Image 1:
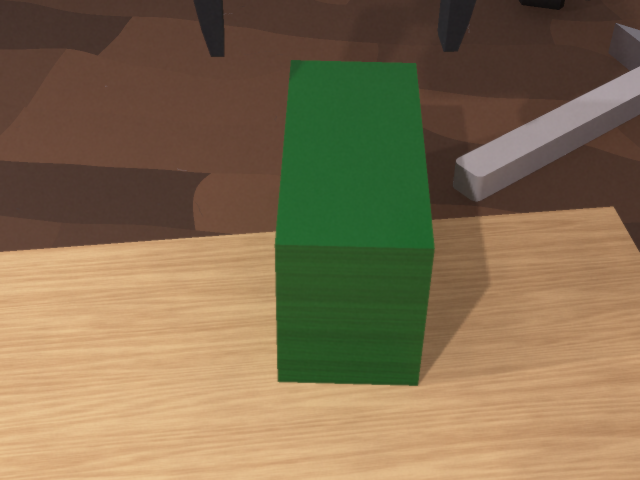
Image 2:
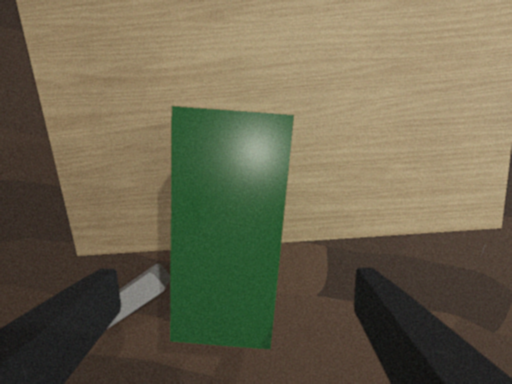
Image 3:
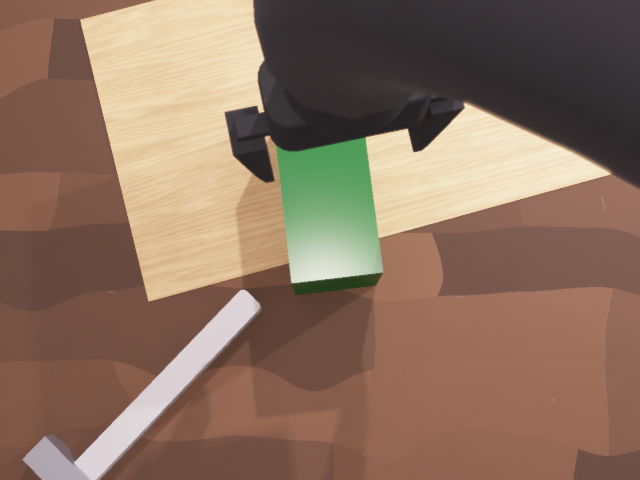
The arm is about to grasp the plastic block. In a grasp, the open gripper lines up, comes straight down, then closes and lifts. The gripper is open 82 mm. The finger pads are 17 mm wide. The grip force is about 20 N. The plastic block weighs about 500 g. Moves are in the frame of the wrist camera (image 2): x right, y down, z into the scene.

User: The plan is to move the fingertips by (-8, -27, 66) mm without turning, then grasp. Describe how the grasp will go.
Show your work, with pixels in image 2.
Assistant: Open fingertips: (163, 203) and (300, 201)
Their height above the table: 51 mm
Way in: clear.
The fingers overlap it by 24 mm from their tips.
Width at the pads: 59 mm
Once gripped, the pads press on it about 5° from head-on.
Weight: about 500 g
Center of mass: (233, 217), 13 mm horizontally from the middle of where it's gripped
The pads can hold that.
Answer: It's held firmly, and lifts cleanly.
